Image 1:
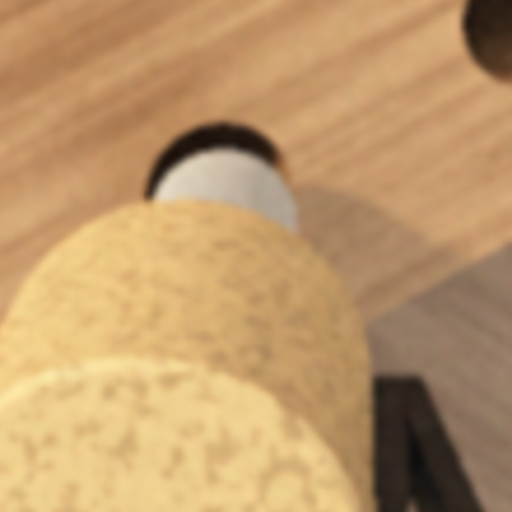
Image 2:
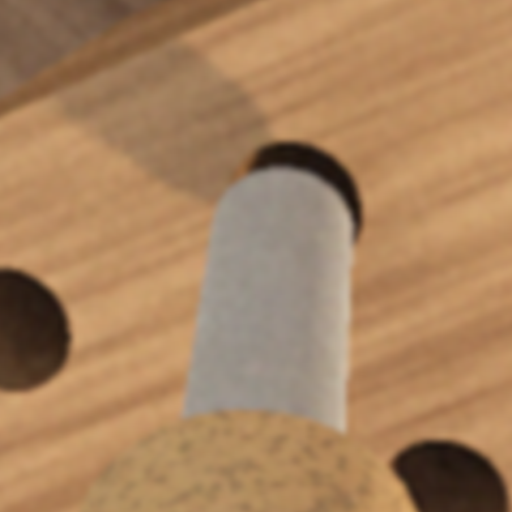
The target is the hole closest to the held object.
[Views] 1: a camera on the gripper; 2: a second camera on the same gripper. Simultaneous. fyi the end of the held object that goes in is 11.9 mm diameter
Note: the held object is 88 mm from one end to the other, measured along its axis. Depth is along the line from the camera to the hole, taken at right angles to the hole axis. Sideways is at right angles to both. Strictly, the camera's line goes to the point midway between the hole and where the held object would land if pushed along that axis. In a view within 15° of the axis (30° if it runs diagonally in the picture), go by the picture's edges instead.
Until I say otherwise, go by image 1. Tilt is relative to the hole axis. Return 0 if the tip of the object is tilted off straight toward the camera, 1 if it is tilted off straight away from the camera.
1
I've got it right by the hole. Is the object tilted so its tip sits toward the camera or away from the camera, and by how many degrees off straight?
Tip away from the camera, 13°
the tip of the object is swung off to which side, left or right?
right
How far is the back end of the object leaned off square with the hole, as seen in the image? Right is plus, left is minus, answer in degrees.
-7°
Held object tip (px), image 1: (223, 222)
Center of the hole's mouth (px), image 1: (218, 191)
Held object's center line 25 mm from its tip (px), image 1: (206, 292)
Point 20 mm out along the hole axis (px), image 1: (260, 276)
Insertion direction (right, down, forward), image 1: [-0.31, -0.26, 0.92]
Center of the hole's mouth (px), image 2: (294, 208)
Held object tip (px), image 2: (282, 231)
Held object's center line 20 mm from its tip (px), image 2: (271, 346)
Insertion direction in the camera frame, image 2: [0.11, -0.34, 0.94]
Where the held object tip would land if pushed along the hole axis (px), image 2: (303, 207)
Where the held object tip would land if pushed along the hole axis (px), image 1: (209, 193)
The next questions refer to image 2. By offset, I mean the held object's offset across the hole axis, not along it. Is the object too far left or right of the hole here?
right
